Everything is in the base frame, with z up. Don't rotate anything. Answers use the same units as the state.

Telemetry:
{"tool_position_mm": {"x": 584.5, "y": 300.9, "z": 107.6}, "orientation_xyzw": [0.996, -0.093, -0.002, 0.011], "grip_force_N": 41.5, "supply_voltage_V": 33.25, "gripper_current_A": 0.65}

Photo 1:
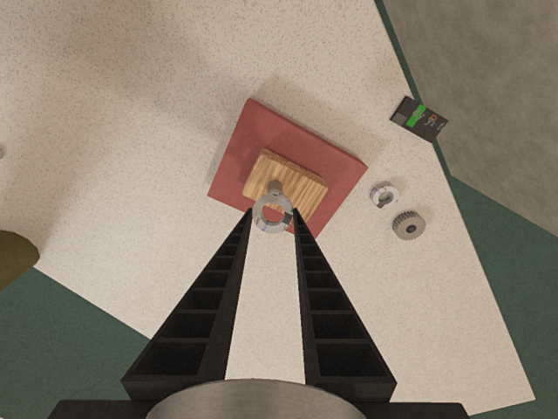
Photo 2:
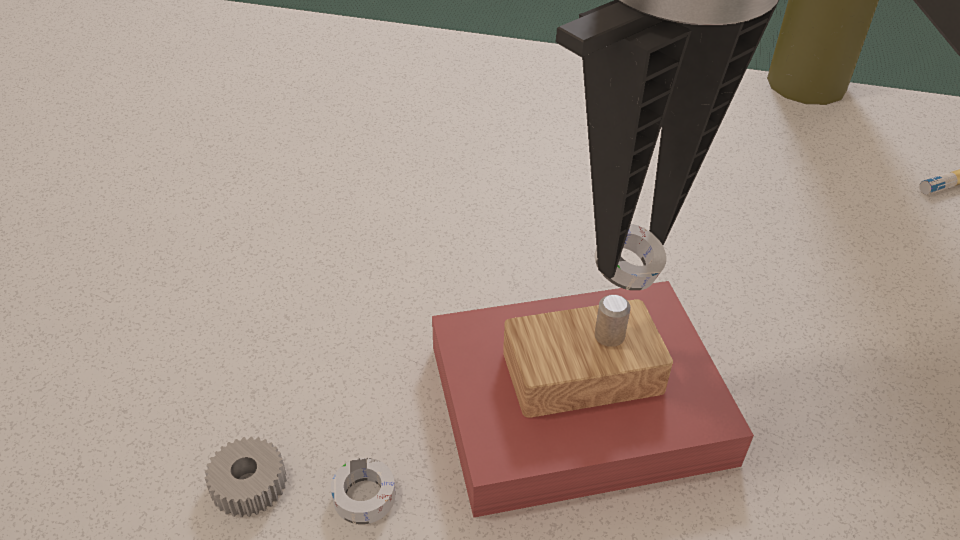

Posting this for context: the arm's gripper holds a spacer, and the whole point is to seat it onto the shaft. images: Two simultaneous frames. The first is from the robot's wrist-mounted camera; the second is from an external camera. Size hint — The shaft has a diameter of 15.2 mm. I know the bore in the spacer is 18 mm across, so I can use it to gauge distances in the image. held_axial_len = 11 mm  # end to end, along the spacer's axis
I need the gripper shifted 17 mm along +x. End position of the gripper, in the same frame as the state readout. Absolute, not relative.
{"x": 601.5, "y": 300.9, "z": 107.6}
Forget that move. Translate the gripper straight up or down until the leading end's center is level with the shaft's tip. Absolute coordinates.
{"x": 584.5, "y": 300.9, "z": 80.3}
